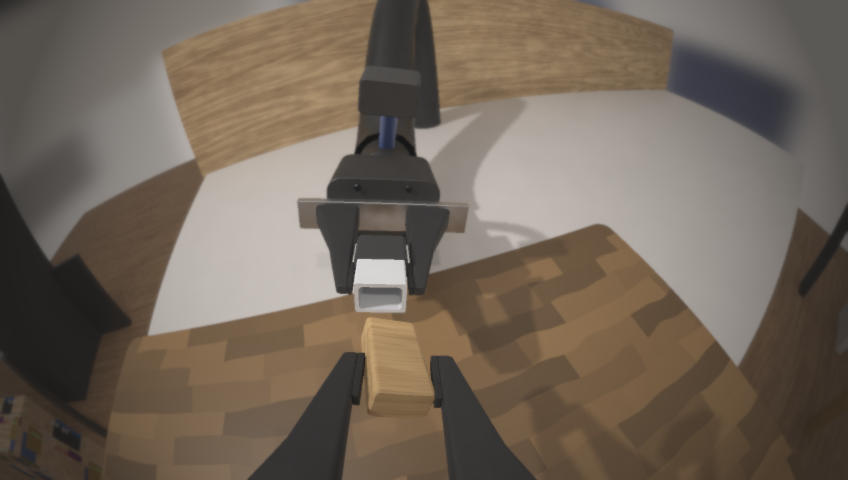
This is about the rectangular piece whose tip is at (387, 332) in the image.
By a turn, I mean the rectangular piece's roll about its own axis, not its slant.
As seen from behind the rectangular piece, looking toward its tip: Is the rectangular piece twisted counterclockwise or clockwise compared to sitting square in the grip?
Clockwise
